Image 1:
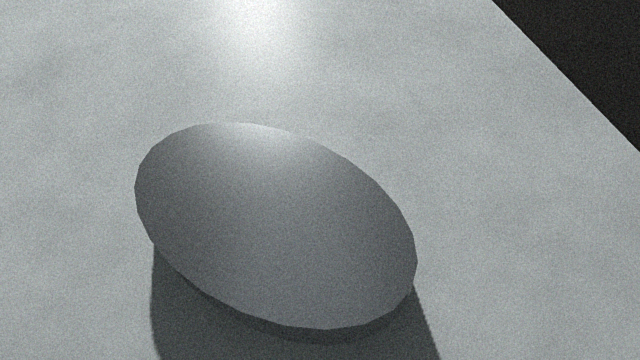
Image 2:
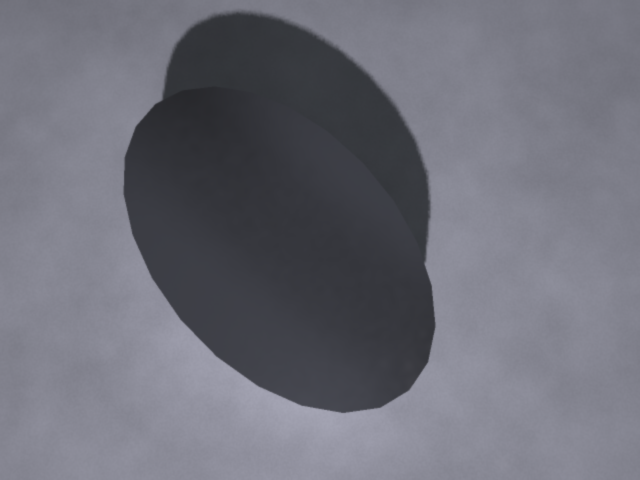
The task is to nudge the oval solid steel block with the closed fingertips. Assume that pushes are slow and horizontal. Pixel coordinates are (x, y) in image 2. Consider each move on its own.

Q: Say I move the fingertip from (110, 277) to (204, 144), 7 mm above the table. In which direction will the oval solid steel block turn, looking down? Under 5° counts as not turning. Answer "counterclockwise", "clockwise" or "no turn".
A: clockwise

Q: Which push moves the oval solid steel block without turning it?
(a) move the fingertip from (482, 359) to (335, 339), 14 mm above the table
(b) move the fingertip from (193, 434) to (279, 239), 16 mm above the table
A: (b)

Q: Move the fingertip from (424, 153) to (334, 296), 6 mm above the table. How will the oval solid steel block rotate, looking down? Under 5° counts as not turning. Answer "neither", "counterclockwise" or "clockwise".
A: clockwise
